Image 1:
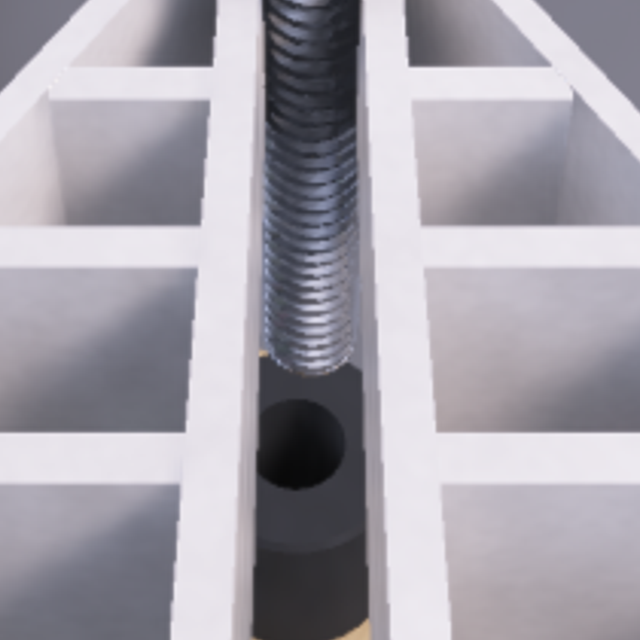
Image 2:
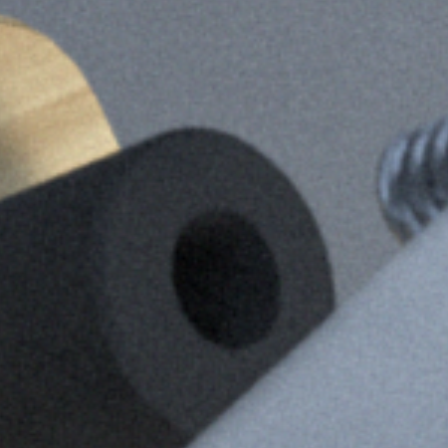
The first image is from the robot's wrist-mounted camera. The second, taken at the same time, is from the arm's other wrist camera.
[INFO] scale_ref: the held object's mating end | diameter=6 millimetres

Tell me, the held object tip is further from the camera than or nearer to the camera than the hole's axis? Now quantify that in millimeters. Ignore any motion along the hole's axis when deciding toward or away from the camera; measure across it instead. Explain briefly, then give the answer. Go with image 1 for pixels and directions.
Image 1: tip at (310, 336), hole at (296, 443)
Image 2: tip at (418, 196), hole at (227, 278)
Let g be the gap along the axis, d the offset away from image 1's camera, and s the offset to the right in image 1
s ≈ 0.9 mm
In image 1 it looks 6.3 mm out along the axis: 0.5 g + 0.87 d - 0.01 s = 6.3
In image 2 it looks 8.5 mm out along the axis: 0.74 g + 0.51 d + 0.44 s = 8.5
Solving: g = 9.9 mm, d = 1.6 mm
Final answer: 1.6 mm further
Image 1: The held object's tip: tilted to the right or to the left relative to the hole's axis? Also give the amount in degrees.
0°
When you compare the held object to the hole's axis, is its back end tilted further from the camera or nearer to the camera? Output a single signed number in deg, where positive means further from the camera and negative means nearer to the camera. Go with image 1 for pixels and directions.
-2
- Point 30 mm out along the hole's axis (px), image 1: (295, 147)
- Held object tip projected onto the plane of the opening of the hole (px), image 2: (252, 259)
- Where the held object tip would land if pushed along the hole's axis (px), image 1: (309, 420)
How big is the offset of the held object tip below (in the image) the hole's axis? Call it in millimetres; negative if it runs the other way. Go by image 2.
-0.4
